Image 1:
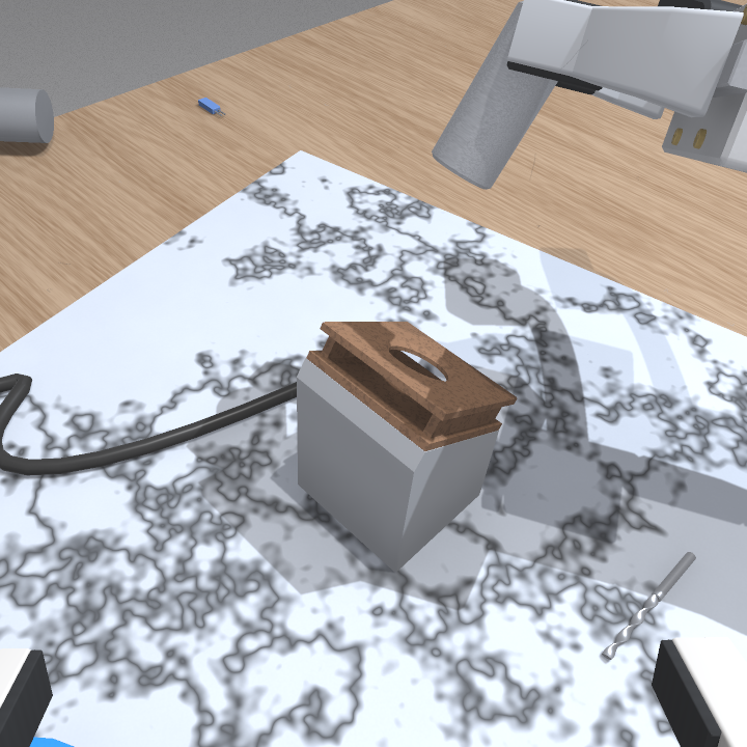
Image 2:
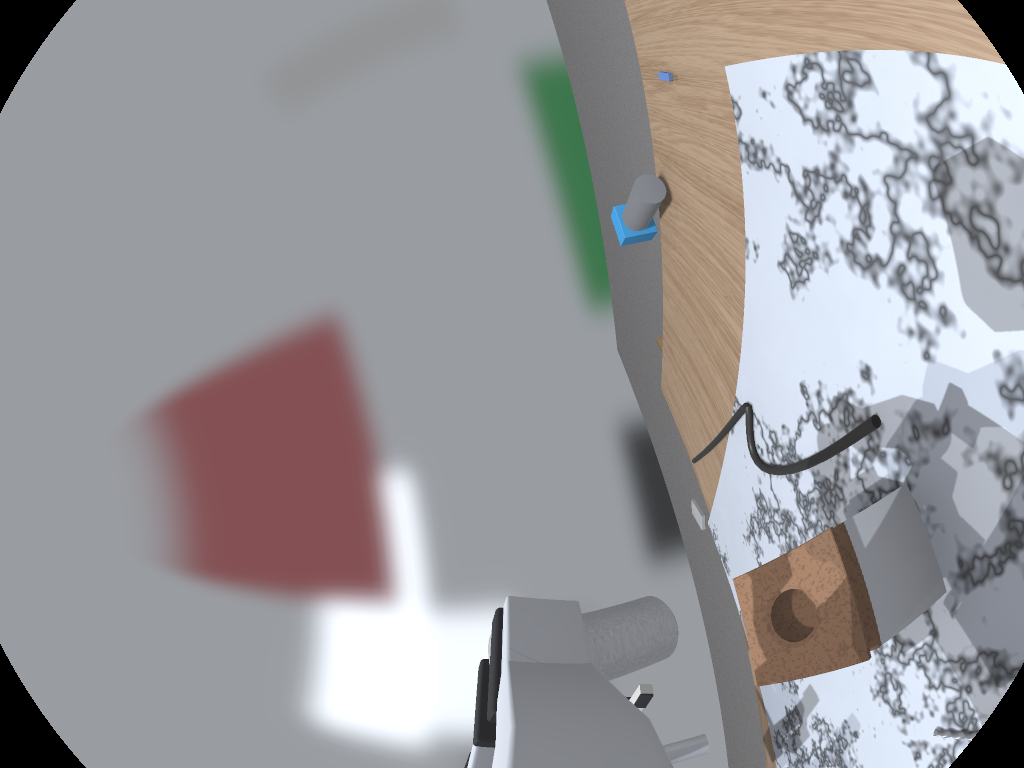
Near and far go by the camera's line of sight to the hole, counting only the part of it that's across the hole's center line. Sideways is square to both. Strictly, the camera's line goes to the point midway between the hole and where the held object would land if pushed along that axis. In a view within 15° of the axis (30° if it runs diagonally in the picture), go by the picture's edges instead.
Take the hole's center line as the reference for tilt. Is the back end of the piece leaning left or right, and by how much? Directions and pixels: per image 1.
Right, 5°

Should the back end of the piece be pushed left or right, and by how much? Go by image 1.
Left, 5°

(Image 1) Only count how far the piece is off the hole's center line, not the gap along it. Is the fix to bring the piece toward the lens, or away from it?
Toward the lens, 0.7 mm.

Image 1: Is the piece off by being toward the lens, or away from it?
Away from the lens, 0.7 mm.

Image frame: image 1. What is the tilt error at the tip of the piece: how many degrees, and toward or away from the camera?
2° away from the camera

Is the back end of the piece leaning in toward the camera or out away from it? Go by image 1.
toward

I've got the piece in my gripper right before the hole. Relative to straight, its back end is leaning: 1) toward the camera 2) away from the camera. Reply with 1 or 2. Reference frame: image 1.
1

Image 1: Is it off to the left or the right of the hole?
left

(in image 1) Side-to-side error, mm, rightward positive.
-15.6 mm

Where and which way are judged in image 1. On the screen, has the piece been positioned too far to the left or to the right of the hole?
It has been positioned too far to the left.
